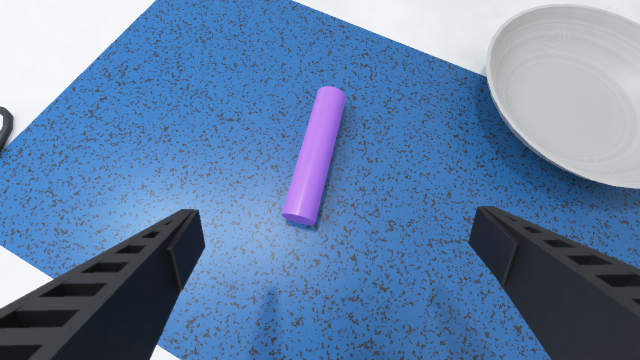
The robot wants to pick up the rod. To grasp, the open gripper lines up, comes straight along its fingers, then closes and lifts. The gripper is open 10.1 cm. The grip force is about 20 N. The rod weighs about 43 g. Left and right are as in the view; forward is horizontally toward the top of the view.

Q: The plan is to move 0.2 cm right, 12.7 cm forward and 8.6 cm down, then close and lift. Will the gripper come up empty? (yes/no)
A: no
